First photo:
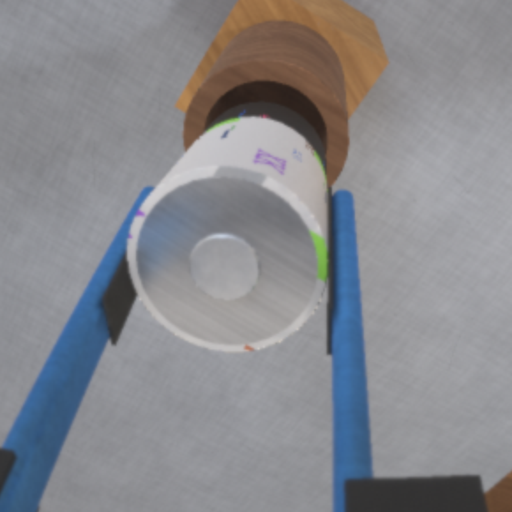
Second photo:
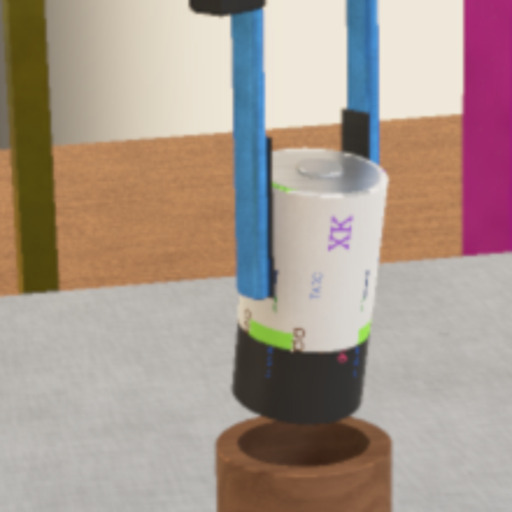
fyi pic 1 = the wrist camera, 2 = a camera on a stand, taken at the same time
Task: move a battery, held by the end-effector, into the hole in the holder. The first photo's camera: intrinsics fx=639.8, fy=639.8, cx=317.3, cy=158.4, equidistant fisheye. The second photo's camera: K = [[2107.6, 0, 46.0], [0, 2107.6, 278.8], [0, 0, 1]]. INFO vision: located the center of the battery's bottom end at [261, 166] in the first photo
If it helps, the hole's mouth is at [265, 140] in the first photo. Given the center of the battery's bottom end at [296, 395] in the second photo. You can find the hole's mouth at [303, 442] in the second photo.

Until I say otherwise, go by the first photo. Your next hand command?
Swing the battery's rear end 9° away from the viewer, pivoting on its tip. Shift the battery 1 mm to the left and 2 mm toward the viewer. Then guide it straight in.
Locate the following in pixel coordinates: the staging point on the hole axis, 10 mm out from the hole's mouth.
[261, 155]
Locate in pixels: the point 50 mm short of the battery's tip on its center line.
[234, 240]
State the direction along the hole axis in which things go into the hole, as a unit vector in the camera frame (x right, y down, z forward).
[0.02, -0.40, 0.92]
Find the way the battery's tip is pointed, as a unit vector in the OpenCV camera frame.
[0.01, -0.25, 0.97]
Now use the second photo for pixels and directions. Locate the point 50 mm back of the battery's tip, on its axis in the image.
[315, 213]
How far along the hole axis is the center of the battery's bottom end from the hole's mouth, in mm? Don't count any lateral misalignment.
12 mm
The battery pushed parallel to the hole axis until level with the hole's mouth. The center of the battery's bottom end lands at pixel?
[297, 440]
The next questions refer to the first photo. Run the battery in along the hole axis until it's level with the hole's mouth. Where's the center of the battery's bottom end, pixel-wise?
[265, 148]
